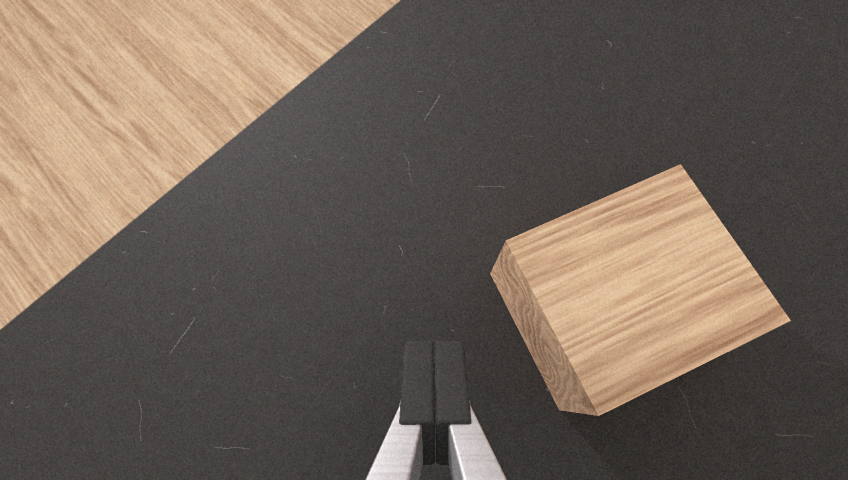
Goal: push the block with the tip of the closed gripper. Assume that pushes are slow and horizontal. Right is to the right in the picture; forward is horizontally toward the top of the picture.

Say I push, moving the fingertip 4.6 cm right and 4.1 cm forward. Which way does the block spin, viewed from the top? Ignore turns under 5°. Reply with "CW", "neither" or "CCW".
CW

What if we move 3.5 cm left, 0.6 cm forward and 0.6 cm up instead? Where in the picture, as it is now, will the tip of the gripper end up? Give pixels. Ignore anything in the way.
(327, 341)

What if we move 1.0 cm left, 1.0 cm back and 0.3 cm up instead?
(405, 393)

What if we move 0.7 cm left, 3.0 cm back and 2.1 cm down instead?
(415, 451)

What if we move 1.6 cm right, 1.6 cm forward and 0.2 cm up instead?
(479, 313)

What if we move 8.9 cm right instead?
(702, 360)

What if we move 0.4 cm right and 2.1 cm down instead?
(444, 364)

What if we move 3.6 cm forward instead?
(433, 257)
